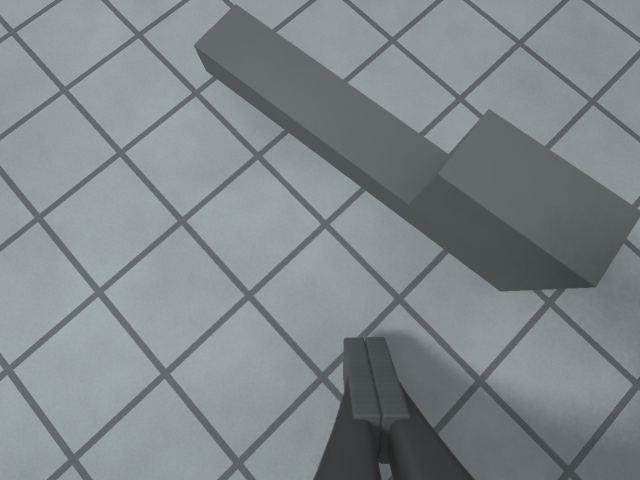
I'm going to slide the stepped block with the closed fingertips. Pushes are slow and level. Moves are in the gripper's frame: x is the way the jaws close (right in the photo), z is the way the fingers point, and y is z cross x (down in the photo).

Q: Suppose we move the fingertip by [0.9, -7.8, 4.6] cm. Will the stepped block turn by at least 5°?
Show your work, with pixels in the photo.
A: The push goes from [363, 357] to [377, 130].
In the photo, it goes mostly up.
The center of mass is at [410, 164]. Projected to the push's height, it's at [407, 169].
The push's line passes left of the center of mass.
Pushing up, left of the center of mass, turns it clockwise.
Answer: Yes
